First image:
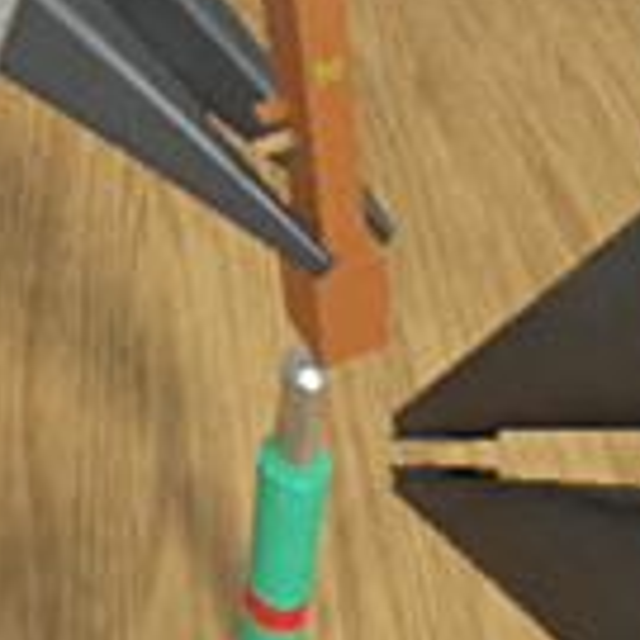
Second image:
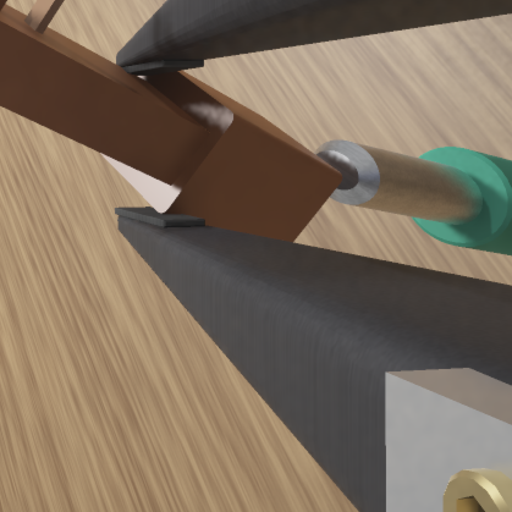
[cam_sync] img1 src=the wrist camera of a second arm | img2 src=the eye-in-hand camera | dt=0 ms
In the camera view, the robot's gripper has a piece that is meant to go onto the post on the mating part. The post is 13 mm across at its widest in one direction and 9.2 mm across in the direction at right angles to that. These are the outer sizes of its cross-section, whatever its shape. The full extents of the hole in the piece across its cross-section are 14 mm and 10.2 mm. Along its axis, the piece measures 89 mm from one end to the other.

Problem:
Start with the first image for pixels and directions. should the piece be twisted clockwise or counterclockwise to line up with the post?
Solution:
counterclockwise

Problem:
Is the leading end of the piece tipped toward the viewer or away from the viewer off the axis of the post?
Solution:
Away

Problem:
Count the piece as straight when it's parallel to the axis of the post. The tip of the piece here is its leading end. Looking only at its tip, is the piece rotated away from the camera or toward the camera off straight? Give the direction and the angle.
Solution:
Away from the camera, 6.6°

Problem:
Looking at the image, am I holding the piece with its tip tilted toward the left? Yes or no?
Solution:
No

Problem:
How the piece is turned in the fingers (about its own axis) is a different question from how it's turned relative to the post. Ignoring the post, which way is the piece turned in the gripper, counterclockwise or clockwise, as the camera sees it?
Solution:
It's turned clockwise in the gripper.

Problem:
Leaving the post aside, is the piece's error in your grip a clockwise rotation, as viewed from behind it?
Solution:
Yes

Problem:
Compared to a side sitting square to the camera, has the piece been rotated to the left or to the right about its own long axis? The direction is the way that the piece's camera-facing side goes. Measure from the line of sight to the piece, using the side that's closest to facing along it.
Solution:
Right
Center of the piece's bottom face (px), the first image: (337, 328)
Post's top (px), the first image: (305, 359)
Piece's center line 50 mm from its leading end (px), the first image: (317, 136)
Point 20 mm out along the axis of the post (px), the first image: (313, 285)
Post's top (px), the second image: (335, 169)
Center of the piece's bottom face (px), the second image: (266, 186)
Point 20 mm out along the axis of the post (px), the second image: (242, 149)
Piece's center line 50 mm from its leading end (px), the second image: (23, 62)
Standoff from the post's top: 8.9 mm
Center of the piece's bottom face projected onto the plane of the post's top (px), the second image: (306, 194)
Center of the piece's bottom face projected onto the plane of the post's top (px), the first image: (333, 360)
